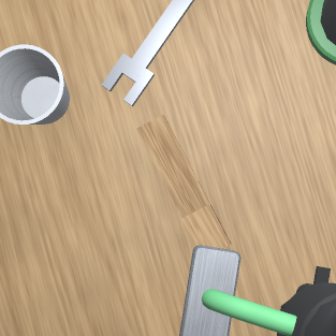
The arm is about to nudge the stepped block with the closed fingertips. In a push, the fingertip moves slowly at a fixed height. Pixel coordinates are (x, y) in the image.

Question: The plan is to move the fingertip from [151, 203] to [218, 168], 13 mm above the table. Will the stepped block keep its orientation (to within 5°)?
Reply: No
